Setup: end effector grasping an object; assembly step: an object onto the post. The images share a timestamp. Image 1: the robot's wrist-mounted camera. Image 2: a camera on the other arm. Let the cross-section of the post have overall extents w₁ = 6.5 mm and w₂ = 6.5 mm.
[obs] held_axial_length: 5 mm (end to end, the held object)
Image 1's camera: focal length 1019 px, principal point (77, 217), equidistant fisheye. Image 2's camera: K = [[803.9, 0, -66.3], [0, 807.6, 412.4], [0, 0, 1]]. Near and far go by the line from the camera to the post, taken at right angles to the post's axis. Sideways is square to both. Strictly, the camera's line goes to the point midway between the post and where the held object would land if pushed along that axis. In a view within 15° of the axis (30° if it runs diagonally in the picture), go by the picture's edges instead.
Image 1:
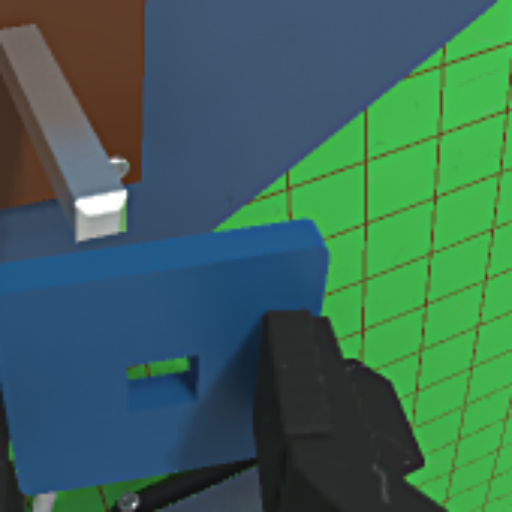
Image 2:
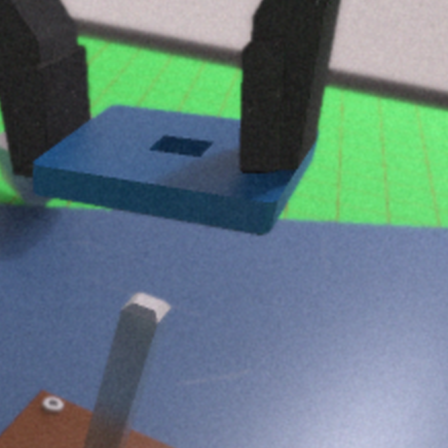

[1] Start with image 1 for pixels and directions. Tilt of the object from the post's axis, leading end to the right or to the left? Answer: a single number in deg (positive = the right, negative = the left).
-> 7.4
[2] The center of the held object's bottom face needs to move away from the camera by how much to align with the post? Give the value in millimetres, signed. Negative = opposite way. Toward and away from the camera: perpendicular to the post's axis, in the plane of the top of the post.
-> -0.1
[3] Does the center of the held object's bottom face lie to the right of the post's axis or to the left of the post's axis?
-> Left
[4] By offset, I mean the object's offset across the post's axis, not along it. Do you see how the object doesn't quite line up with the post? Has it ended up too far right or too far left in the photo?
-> It's ended up too far left.
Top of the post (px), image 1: (104, 223)
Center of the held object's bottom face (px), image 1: (154, 353)
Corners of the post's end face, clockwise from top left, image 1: (88, 214), (119, 207), (119, 232), (89, 238)
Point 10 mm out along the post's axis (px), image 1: (130, 276)
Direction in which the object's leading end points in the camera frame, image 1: [-0.15, -0.64, 0.75]
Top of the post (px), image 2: (148, 301)
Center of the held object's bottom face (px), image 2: (176, 175)
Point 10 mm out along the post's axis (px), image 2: (164, 248)
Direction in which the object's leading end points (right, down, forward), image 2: [0.03, 0.81, 0.59]
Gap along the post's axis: 21.9 mm
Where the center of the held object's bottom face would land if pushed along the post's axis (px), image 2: (140, 300)
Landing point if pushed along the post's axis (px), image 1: (94, 228)
